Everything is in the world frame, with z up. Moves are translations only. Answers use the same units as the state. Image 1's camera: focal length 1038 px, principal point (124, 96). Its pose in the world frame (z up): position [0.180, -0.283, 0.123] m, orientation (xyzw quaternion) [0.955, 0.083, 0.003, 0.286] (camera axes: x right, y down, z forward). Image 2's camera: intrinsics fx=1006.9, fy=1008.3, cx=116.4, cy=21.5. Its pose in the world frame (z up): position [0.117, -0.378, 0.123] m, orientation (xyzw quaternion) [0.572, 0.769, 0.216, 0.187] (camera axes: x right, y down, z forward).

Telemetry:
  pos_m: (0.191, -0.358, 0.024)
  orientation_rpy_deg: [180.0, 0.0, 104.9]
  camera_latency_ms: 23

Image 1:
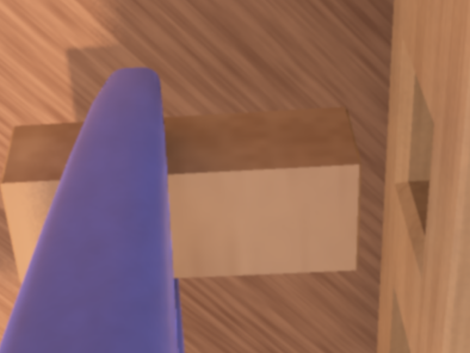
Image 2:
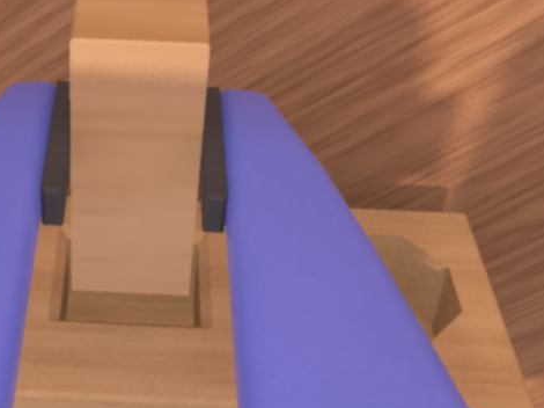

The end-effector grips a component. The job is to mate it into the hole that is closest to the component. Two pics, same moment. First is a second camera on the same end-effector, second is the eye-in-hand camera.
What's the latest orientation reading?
[180.0, 0.0, 104.9]
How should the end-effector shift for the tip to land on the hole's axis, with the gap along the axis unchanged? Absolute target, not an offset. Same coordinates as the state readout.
(0.191, -0.358, 0.019)
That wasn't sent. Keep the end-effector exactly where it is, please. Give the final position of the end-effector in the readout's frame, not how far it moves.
(0.191, -0.358, 0.024)
